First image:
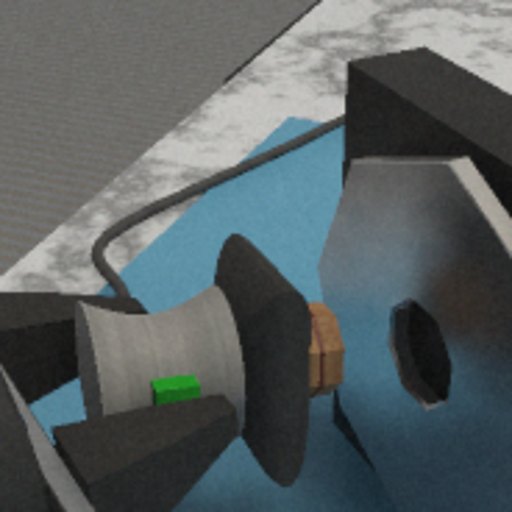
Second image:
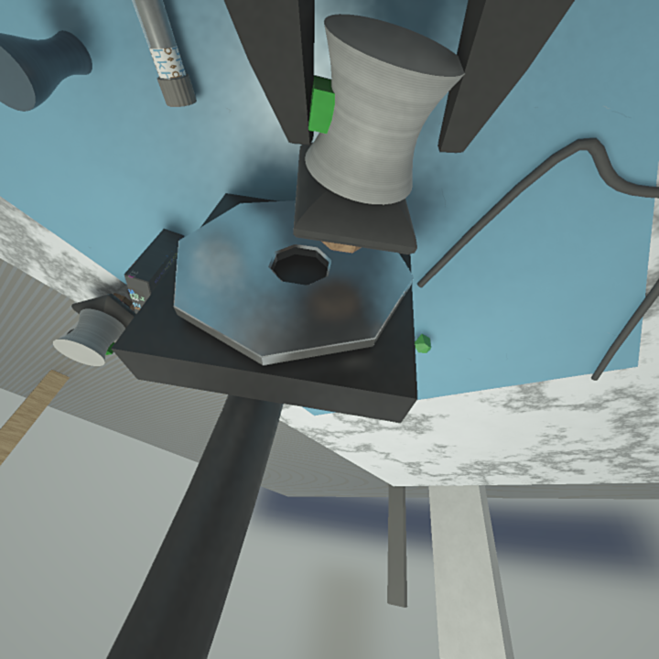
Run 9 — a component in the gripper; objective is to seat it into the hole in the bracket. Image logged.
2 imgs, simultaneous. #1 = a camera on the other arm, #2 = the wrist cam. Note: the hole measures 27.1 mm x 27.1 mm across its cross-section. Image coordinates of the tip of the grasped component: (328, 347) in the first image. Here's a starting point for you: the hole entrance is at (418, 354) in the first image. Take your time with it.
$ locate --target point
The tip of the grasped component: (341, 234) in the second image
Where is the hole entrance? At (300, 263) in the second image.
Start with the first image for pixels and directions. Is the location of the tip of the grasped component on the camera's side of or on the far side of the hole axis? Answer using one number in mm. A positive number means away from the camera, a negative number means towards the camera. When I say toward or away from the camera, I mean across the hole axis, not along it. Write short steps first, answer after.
The first image: tip at (328, 347), hole at (418, 354)
The second image: tip at (341, 234), hole at (300, 263)
Let g be the gap along the axis, d the offset away from the first image's camera, and s the offset downward in the first image
s ≈ -8.9 mm
In the first image it looks 22.6 mm out along the axis: 0.88 g + 0.48 d + 0.01 s = 22.6
In the second image it looks 18.1 mm across the axis (right is positive): 0.87 d - 0.49 s = 18.1
Solving: g = 17.2 mm, d = 15.8 mm
Final answer: +15.8

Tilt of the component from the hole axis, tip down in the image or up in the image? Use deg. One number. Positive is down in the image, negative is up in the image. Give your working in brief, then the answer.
Tip at (328, 347)
50 mm back along its center line: (147, 373)
If it were straight, that would be at (156, 399)
The difference has a component of 27.5 px up in the image
At about 3.9 px/mm, that's 27.5 / 3.9 = 7.1 mm
Its back end leans asin(7.1 / 50) = 8° that way, so its tip points down in the image
Final answer: +8

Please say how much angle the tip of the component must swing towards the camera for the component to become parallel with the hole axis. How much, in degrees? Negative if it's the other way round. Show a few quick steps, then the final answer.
If it were straight, the component would be seen about 66° from end-on
It's seen about 70° from end-on
Its back end leans 70 - 66 = 4° away from the camera, so its tip points towards the camera
Final answer: -4

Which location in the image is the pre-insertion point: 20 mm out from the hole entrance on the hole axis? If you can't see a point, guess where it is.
(352, 375)

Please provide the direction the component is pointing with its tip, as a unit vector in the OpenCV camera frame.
[0.95, -0.14, 0.28]

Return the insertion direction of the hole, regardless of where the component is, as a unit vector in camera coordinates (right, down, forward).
[0.90, -0.28, 0.34]

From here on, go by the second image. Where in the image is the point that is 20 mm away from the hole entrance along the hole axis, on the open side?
(300, 227)

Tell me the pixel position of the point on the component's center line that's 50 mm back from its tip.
(378, 106)

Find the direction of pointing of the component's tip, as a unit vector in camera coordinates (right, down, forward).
[-0.20, 0.54, 0.82]

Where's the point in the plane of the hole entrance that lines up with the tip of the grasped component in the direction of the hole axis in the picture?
(337, 264)

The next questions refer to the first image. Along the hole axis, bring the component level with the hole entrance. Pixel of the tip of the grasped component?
(382, 331)
